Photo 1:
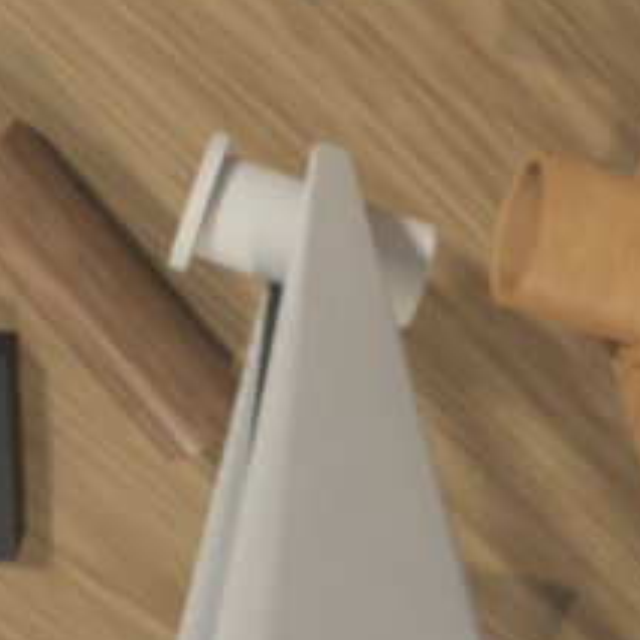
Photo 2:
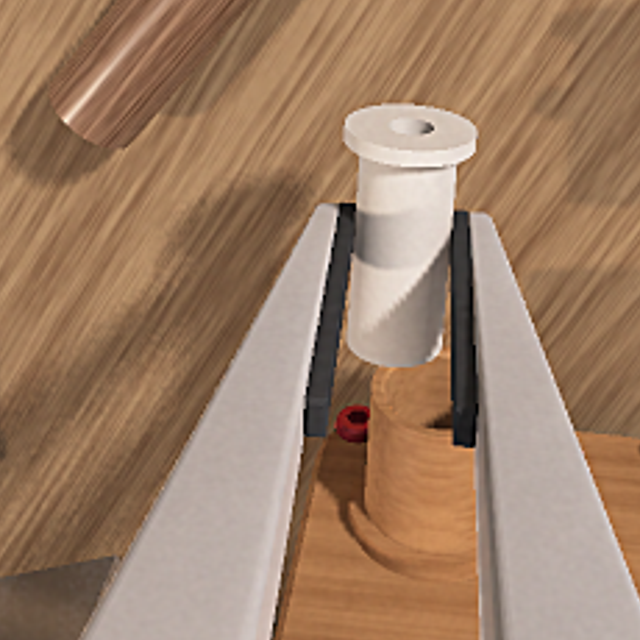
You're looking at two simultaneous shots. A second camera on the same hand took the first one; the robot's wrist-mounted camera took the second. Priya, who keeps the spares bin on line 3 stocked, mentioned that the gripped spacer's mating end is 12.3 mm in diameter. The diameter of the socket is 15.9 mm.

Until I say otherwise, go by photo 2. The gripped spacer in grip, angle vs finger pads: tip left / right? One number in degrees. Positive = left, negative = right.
1
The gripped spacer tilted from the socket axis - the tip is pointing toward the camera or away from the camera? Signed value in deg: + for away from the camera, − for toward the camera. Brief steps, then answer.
Tip at (394, 341)
20 mm back along its center line: (405, 193)
If it were straight, that would be at (403, 197)
The difference has a component of 5.1 px away from the camera
At about 3.75 px/mm, that's 5.1 / 3.75 = 1.4 mm
Its tail end leans asin(1.4 / 20) = 4° that way, so its tip points toward the camera
So: -4
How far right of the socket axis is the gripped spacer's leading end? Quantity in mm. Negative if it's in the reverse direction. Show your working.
Tip at (394, 341), socket at (443, 388)
Gap along the axis ≈ 10.9 mm
Pushed straight in, it lands at (389, 416)
Its miss has a component of 52.0 px left
Scale that way ≈ 7.53 px/mm
Offset = 52.0 / 7.53 = 6.9 mm
So: -6.9
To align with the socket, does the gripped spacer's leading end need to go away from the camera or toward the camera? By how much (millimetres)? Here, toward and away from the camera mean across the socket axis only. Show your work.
Photo 2: tip at (394, 341), socket at (443, 388)
Photo 1: tip at (418, 275), socket at (516, 224)
Let g be the gap along the axis, d the offset away from photo 2's camera, and s the offset to the right in photo 2
s ≈ -6.9 mm
In photo 2 it looks 5.0 mm out along the axis: 0.82 g + 0.58 d + 0.01 s = 5.0
In photo 1 it looks 9.1 mm across the axis (down is positive): -0.44 d - 0.9 s = 9.1
Solving: g = 10.8 mm, d = -6.6 mm
So: Away, 6.6 mm
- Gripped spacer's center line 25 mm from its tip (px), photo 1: (221, 207)
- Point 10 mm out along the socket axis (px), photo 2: (448, 322)
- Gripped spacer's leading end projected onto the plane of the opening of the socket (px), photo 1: (504, 301)
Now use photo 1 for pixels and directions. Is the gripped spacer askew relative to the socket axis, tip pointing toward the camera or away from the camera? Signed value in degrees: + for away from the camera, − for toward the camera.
-3
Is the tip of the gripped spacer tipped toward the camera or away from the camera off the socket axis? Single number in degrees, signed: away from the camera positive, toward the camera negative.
-3
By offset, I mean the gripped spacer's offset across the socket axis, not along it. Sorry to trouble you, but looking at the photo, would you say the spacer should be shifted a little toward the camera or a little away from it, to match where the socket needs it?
away
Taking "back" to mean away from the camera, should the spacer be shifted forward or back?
back
